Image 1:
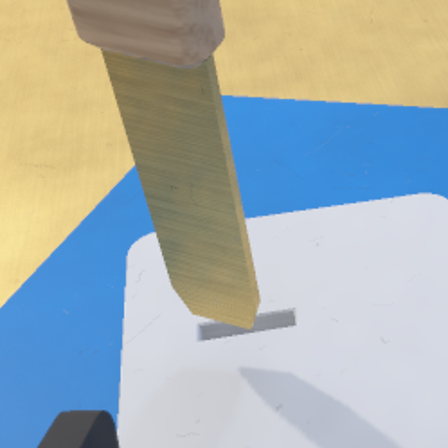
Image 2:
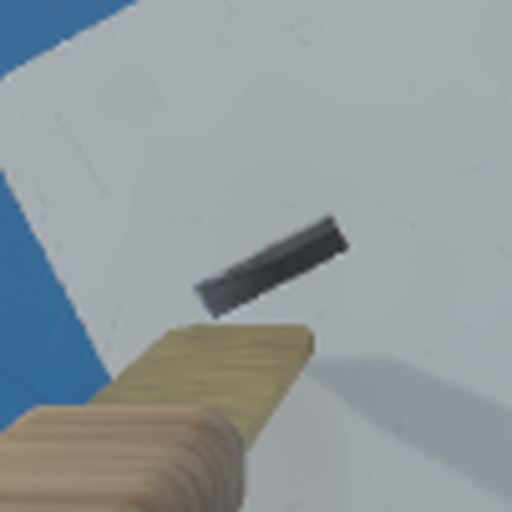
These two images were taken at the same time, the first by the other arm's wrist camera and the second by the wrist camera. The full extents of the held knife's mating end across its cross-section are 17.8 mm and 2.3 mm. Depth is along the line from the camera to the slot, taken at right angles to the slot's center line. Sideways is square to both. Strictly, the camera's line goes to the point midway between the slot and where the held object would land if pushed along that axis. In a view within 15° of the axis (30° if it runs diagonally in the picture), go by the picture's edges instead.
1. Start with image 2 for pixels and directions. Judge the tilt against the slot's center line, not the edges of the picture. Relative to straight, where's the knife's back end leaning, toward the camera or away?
It's leaning toward the camera.
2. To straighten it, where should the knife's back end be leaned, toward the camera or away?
It should be leaned away from the camera.
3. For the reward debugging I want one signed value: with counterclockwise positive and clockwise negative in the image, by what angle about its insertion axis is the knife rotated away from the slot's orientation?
-28°
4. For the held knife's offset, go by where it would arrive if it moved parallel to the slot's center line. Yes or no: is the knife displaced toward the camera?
No
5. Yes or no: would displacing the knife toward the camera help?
Yes
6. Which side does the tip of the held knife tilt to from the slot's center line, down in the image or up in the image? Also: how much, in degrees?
Up, 6 degrees
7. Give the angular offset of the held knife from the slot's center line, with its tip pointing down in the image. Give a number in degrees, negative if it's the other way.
-6
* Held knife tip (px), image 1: [222, 319]
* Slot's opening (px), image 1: [247, 324]
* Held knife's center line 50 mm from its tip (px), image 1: [172, 117]
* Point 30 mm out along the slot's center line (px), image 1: [213, 211]
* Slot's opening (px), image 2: [271, 268]
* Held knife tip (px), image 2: [252, 328]
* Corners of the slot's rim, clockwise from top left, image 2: [195, 287], [331, 215], [349, 249], [213, 320]
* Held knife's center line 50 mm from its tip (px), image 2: [164, 427]
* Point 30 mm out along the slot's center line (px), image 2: [200, 293]
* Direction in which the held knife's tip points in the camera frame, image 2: [0.00, -0.17, 0.98]
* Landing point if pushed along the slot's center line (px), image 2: [268, 320]
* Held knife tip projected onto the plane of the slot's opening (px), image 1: [230, 345]
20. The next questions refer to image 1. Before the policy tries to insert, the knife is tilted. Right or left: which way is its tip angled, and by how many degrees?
Left, 3 degrees
